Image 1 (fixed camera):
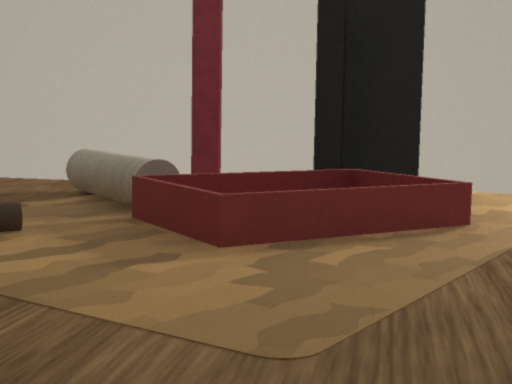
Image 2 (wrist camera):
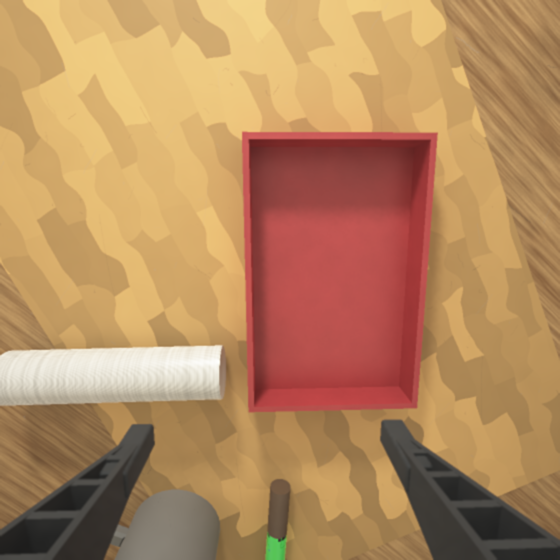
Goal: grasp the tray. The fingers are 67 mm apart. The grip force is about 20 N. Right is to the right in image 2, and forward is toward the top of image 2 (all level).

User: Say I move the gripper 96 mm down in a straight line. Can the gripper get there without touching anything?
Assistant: Yes.
